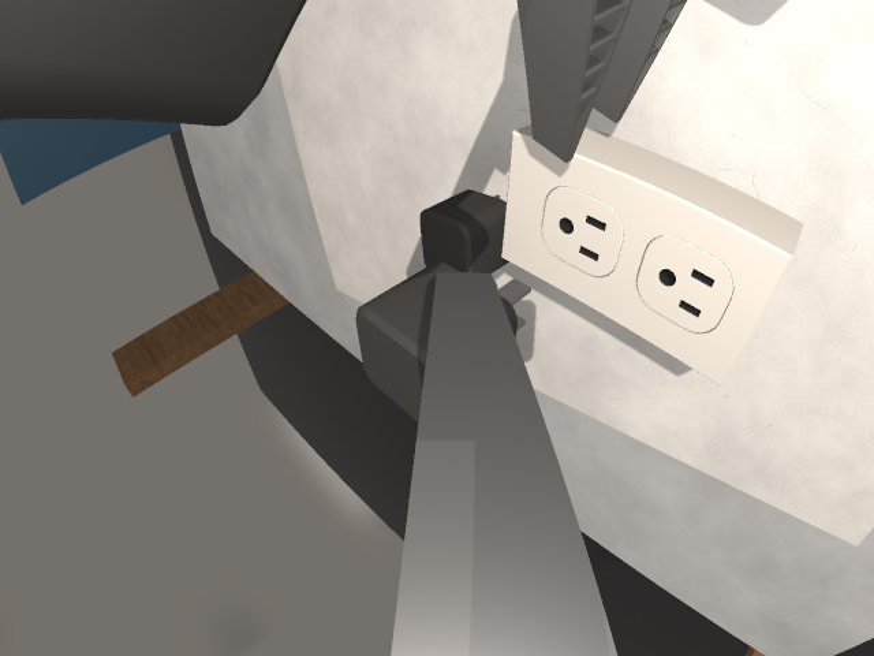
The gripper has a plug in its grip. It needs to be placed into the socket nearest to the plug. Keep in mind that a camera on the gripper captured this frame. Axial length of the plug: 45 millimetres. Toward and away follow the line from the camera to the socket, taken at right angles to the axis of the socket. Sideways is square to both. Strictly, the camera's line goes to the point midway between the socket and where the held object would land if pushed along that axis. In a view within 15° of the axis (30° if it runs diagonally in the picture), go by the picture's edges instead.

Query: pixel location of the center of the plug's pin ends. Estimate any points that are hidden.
(507, 293)

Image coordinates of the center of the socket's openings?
(580, 232)

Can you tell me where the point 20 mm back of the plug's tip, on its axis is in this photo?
(462, 325)

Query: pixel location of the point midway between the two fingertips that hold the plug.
(461, 323)

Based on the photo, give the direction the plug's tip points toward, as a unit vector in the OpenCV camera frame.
[0.71, -0.49, 0.51]

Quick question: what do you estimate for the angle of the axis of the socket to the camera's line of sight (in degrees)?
39

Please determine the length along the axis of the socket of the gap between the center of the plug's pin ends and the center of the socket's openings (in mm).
40

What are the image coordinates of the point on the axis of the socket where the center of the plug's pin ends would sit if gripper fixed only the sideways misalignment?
(510, 281)

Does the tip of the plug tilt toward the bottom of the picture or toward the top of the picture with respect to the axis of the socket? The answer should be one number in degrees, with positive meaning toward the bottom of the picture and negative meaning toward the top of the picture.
0

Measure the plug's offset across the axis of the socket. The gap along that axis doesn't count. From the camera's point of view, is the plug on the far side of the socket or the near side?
The far side

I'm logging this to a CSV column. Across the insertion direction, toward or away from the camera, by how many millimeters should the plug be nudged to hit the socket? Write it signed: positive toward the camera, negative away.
4
